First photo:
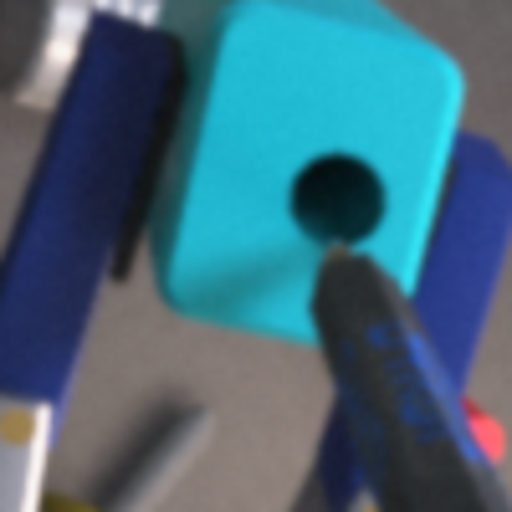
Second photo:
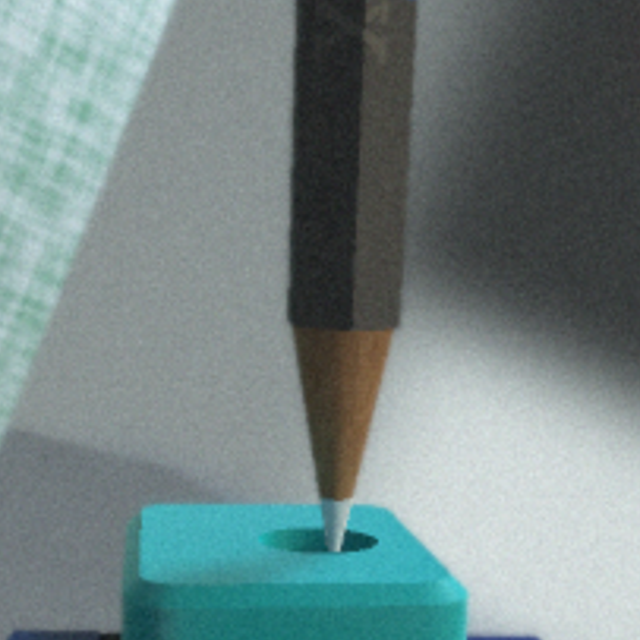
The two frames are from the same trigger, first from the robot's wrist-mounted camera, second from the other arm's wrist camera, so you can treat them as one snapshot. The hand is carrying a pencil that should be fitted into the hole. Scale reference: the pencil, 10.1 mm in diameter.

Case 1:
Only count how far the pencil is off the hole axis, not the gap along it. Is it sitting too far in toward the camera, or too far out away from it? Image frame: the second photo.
Too far in toward the camera
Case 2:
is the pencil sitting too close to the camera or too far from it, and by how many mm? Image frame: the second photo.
too close to the camera, 4.9 mm
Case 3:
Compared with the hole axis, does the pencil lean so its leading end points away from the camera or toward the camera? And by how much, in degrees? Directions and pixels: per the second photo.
away, 3°
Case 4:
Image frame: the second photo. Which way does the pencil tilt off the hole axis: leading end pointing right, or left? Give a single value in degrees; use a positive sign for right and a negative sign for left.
-1
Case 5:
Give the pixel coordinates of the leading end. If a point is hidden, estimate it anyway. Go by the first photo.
(333, 246)
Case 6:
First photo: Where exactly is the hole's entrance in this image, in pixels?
(338, 201)
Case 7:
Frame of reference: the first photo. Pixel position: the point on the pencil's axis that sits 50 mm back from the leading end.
(394, 393)
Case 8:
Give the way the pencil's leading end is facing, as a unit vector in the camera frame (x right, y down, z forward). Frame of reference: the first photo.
[-0.28, -0.38, 0.88]
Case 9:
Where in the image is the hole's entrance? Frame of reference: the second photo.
(318, 539)
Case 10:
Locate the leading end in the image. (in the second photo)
(333, 550)
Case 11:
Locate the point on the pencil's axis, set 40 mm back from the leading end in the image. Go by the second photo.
(353, 54)
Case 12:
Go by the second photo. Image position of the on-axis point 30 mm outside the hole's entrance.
(327, 195)
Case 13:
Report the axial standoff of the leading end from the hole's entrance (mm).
0.2 mm
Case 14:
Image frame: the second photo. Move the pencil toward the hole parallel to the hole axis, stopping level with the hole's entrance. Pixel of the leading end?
(333, 552)
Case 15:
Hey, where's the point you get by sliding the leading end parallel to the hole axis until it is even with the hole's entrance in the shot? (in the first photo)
(333, 245)
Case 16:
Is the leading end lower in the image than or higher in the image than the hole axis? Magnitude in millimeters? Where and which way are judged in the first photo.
lower, 5.1 mm
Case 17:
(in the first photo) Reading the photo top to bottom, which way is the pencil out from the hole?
Toward the bottom
